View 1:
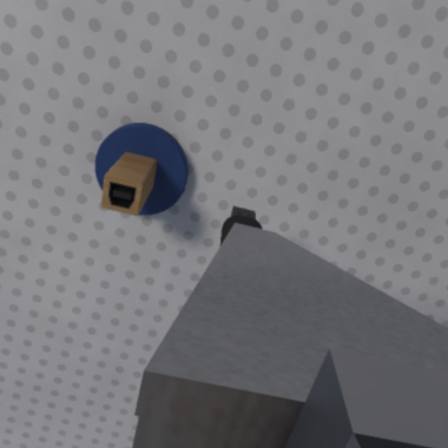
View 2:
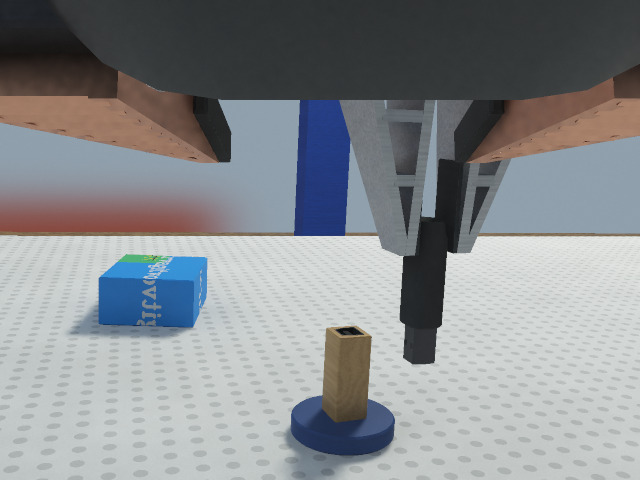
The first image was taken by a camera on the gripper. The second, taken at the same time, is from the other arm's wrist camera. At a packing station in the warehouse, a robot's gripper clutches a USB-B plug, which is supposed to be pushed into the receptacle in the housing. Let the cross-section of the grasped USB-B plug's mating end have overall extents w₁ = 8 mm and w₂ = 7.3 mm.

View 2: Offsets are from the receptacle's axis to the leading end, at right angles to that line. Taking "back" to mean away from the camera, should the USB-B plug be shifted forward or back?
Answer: back
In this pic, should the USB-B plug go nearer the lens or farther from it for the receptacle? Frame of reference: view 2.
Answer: Farther
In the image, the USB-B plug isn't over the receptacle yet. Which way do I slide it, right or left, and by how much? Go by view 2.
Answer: Left, 23.7 mm
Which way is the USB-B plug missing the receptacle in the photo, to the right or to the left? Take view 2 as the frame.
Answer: It's missing it to the right.
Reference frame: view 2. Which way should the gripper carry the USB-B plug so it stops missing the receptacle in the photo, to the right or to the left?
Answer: It should carry it to the left.
